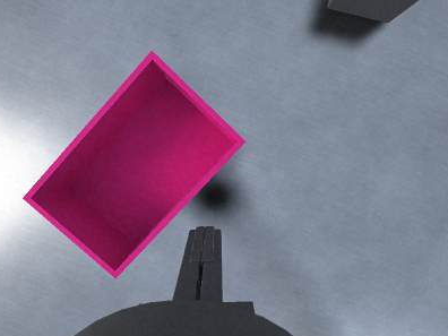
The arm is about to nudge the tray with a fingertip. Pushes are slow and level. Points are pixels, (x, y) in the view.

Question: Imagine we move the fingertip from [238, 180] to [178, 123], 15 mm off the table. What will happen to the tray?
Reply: It slides, and turns counterclockwise by about 35° (seen from above).
